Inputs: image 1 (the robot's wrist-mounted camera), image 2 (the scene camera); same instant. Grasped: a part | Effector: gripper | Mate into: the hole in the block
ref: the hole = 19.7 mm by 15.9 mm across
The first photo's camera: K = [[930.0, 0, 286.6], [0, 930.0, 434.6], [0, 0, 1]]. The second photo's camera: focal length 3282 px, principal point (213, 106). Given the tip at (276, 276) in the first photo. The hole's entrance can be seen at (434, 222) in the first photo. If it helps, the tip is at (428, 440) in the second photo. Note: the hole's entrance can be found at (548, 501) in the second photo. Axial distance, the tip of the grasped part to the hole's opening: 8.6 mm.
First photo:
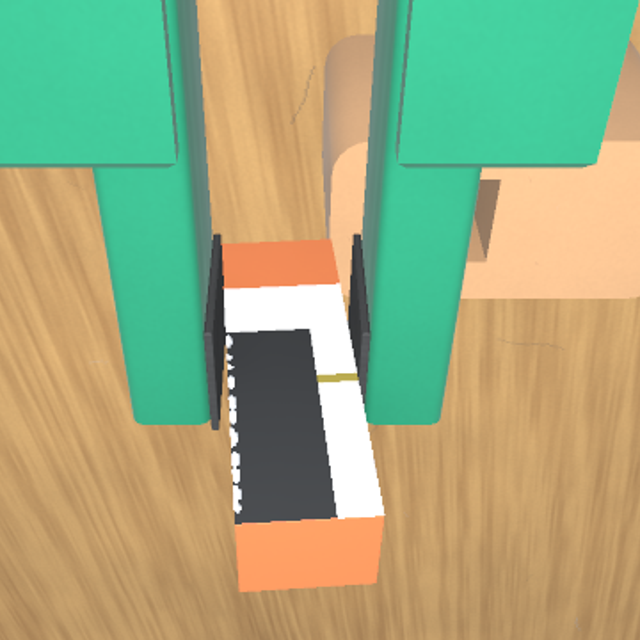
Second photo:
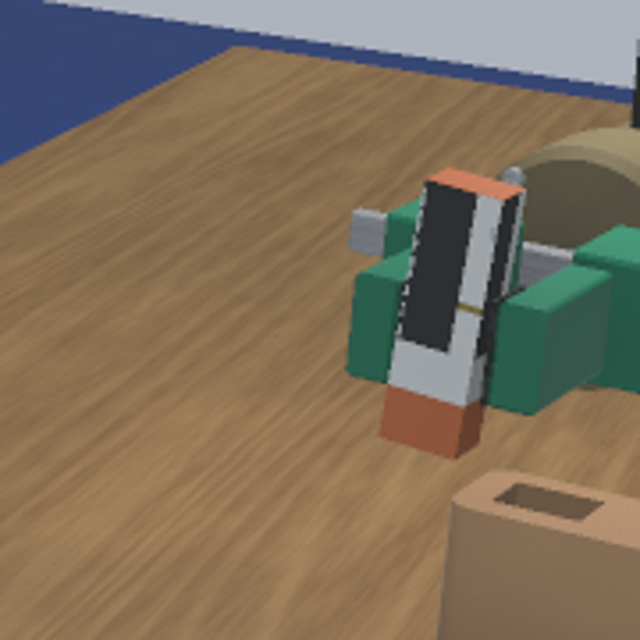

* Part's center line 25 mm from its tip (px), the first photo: (288, 378)
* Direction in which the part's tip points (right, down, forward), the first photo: [-0.08, -0.72, 0.69]
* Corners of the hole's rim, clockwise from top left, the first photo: (378, 179), (501, 179), (485, 261), (372, 261)
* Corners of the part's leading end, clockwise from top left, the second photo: (378, 436), (403, 421), (478, 445), (454, 460)
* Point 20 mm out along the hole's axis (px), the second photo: (559, 410)
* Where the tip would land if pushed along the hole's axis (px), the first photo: (277, 246)

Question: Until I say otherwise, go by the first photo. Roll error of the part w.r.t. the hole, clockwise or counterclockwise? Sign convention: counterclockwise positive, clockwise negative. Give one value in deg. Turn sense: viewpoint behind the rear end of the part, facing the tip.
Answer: 0

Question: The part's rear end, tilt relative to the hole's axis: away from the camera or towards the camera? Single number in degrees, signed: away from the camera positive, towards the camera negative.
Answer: 1
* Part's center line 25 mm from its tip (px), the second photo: (449, 329)

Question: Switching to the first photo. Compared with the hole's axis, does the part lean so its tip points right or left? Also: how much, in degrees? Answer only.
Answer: 4° left
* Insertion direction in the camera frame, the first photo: [0.00, -0.72, 0.70]
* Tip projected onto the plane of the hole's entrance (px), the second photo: (424, 479)
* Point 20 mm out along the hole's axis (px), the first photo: (448, 295)

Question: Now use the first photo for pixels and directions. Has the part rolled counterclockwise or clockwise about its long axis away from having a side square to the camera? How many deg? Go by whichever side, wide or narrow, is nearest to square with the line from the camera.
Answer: 5° clockwise

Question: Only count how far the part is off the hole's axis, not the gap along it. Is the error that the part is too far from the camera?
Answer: Yes

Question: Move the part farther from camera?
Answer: No

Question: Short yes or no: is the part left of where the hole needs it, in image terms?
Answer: Yes

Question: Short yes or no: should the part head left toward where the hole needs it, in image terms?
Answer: No

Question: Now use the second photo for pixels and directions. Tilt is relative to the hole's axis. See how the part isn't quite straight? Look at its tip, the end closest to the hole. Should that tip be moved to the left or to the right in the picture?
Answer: Right

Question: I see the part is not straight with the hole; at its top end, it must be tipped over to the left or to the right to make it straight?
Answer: It must be tipped to the left.
